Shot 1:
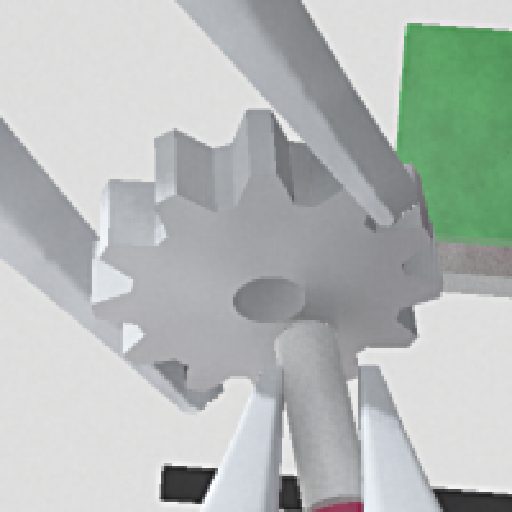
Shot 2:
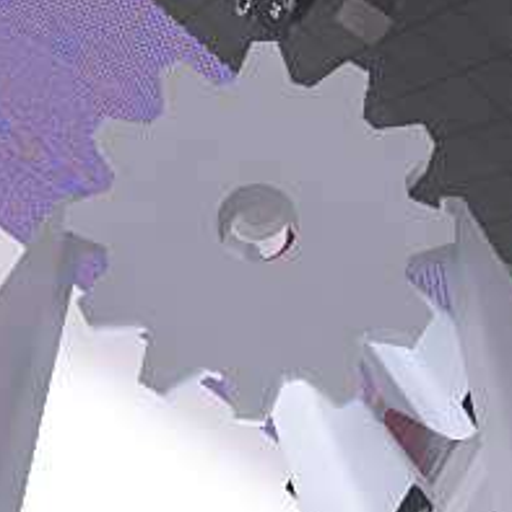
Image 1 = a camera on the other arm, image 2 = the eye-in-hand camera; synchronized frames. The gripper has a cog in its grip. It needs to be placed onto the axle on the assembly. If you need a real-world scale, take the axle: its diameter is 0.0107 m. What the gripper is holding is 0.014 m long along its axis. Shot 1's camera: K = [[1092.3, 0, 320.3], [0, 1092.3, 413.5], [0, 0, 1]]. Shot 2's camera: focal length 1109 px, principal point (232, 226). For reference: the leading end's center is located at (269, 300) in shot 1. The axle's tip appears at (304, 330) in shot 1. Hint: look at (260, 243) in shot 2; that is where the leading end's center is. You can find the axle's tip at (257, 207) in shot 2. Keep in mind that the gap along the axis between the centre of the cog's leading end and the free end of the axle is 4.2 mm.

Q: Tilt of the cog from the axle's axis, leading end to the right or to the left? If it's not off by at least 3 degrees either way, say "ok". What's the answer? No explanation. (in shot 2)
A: ok
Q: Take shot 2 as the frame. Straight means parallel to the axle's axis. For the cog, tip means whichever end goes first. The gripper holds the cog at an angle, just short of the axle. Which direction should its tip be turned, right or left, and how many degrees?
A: Left, 1.6 degrees
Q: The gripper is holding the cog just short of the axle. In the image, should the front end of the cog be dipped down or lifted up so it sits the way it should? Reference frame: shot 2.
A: up
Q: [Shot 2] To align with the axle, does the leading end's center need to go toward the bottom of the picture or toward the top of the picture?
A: up
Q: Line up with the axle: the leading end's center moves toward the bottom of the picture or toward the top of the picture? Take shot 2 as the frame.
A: up
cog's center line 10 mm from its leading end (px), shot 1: (265, 254)
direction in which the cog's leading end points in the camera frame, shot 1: [0.09, 0.84, -0.53]
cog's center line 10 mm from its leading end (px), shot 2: (258, 228)
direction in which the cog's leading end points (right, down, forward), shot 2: [0.07, 0.25, 0.97]
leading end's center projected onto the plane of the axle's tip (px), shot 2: (261, 246)
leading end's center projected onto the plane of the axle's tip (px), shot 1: (273, 321)
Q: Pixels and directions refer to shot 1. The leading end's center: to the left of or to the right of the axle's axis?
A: left
